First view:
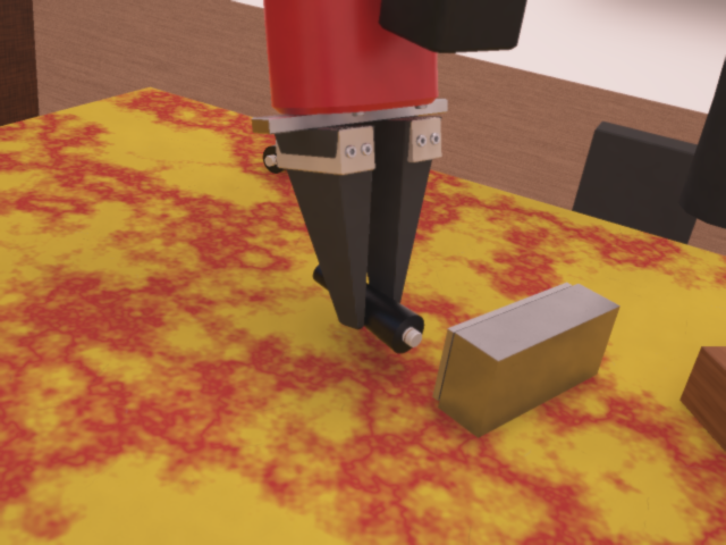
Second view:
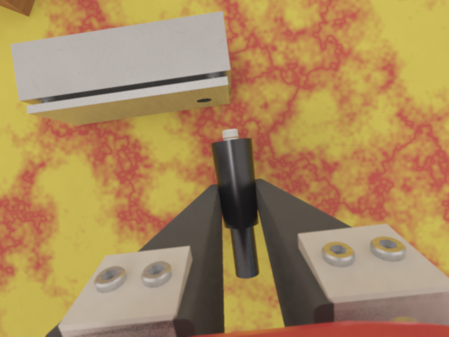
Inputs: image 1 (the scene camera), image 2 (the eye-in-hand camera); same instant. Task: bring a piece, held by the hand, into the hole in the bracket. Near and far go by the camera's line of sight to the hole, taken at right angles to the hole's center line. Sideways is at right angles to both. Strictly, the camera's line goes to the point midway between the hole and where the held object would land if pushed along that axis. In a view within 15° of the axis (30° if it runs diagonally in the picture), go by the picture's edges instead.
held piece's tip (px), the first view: [416, 340]
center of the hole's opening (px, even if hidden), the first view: [457, 360]
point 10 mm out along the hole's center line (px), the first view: [440, 349]
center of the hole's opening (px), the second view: [204, 100]
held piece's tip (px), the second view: [229, 130]
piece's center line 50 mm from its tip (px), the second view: [243, 239]
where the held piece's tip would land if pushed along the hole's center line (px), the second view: [225, 95]
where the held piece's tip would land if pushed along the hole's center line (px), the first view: [443, 359]
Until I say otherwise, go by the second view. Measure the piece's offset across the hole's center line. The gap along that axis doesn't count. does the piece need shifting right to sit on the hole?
no
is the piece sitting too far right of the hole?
yes
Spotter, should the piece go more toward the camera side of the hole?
No
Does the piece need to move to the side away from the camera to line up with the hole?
Yes
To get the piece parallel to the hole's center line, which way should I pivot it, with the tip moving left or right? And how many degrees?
left, 1°
